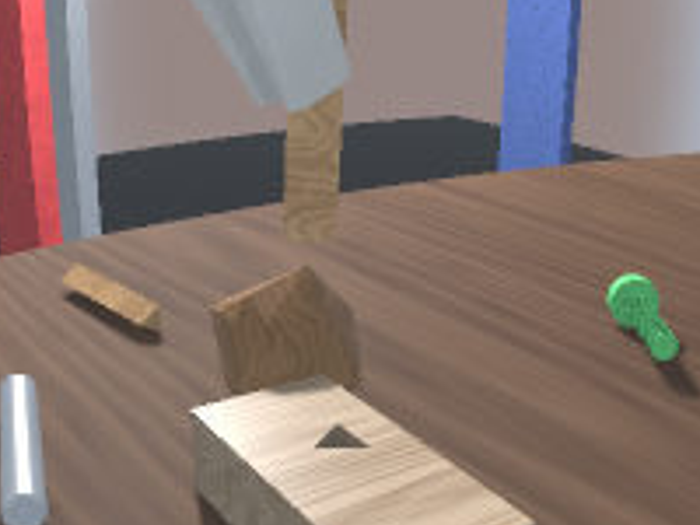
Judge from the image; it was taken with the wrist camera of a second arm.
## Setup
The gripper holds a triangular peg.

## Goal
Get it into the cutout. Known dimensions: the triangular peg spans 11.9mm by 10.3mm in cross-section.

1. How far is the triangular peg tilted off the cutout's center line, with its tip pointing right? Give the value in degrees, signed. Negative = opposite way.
-2

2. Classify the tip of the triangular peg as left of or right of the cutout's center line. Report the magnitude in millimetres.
Left, 8.9 mm

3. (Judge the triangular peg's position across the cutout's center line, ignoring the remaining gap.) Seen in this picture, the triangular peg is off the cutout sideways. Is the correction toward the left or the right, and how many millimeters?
Toward the right, 8.9 mm

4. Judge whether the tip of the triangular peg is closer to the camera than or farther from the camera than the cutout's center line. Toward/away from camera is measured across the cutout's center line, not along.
Closer

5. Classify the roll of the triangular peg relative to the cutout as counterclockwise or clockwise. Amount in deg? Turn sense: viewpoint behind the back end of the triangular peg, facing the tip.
Hard to tell from this view: somewhere between 7° clockwise and 25° counterclockwise. I'd look again from closer, or from another side.
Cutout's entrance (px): [340, 439]
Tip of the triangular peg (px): [308, 237]
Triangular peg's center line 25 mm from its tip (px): [313, 129]
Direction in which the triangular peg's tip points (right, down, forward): [-0.02, 0.87, 0.49]
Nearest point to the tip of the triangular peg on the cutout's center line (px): [347, 230]
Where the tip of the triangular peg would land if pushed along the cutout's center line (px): [305, 450]
